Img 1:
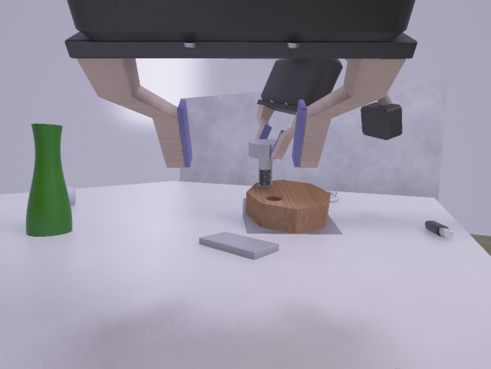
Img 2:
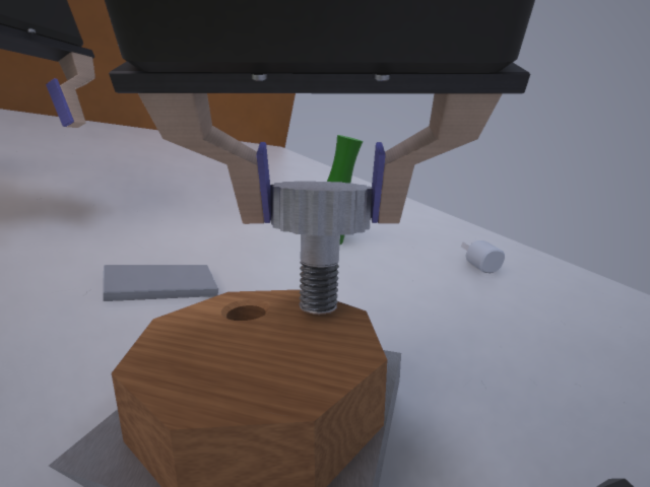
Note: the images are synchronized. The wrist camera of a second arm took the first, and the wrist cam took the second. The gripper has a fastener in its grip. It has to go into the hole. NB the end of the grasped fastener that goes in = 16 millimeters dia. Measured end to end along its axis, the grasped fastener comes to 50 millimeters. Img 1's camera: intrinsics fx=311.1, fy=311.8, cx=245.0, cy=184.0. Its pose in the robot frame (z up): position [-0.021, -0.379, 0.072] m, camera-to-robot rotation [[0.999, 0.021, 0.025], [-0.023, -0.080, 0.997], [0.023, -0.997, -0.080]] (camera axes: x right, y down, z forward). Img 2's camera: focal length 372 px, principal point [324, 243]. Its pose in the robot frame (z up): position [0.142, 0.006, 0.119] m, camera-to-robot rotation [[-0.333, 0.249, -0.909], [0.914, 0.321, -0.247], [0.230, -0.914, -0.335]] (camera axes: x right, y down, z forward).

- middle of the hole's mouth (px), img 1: [273, 197]
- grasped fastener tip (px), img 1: [265, 185]
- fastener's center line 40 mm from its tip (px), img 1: [265, 150]
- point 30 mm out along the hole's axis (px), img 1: [275, 169]
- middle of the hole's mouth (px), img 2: [245, 309]
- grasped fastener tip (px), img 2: [318, 307]
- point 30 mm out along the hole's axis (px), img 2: [241, 241]
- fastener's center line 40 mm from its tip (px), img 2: [321, 211]
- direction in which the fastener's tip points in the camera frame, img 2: [-0.03, 0.97, 0.25]
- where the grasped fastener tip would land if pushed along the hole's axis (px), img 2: [318, 313]
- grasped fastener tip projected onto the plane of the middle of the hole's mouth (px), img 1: [264, 187]
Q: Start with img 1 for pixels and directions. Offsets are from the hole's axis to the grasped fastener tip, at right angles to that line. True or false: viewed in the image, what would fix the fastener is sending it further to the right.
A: True
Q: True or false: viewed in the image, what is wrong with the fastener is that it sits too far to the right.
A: False
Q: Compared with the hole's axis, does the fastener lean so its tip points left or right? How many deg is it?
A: right, 2 degrees
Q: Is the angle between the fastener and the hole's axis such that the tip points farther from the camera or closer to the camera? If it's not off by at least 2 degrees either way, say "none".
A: none
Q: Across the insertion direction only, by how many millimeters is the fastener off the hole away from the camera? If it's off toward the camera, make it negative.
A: +29.4 mm
